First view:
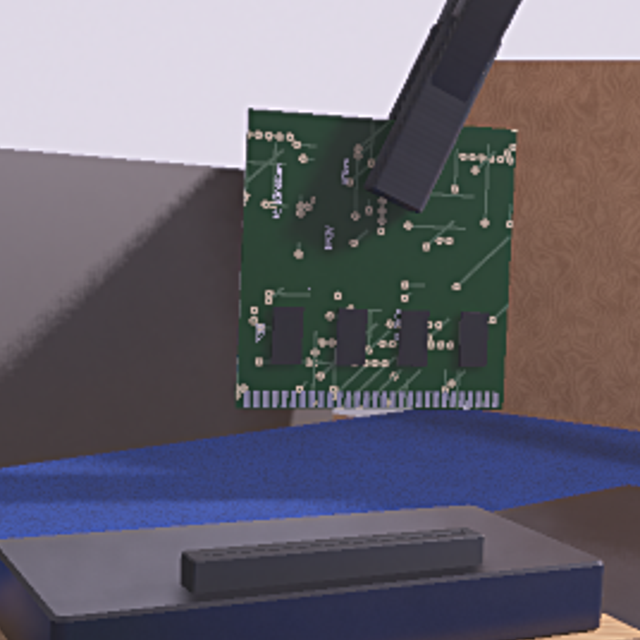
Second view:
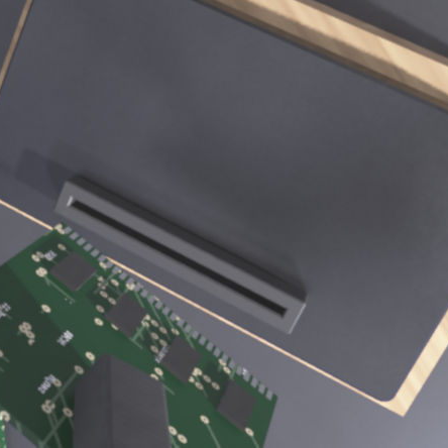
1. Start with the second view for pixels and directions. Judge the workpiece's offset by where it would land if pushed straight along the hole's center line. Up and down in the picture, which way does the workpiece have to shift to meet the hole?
Up

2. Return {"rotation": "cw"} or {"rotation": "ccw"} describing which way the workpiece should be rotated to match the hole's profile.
{"rotation": "ccw"}

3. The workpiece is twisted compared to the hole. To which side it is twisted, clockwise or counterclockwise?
Clockwise

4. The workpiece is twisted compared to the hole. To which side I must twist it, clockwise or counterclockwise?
Counterclockwise

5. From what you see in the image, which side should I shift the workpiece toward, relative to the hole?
The left
